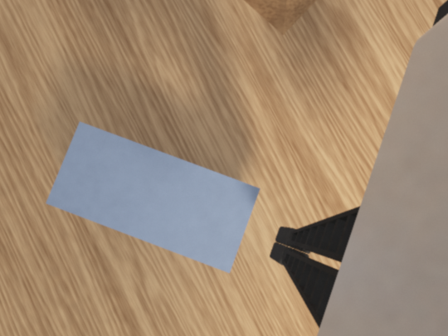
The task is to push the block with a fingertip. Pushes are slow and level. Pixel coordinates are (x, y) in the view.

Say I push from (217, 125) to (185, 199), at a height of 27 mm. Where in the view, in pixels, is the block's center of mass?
(160, 198)

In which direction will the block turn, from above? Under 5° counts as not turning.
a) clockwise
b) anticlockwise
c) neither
a
